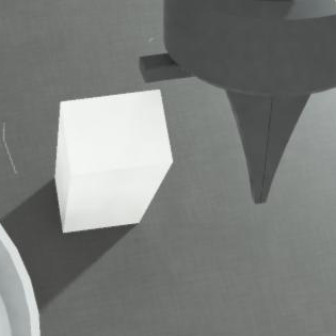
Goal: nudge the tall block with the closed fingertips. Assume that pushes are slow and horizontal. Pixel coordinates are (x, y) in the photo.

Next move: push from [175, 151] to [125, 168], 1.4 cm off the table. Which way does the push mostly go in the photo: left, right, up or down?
left

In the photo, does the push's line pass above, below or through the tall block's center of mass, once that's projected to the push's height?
Above it

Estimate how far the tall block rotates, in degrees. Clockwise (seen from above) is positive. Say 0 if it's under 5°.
-8
